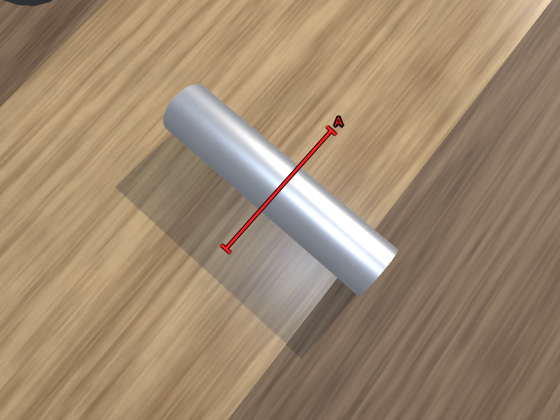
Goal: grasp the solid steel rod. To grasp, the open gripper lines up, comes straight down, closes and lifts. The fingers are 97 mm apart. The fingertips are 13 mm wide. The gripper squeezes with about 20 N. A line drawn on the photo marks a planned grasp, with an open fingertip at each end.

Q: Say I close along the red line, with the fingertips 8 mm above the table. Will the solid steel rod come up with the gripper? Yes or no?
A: Yes
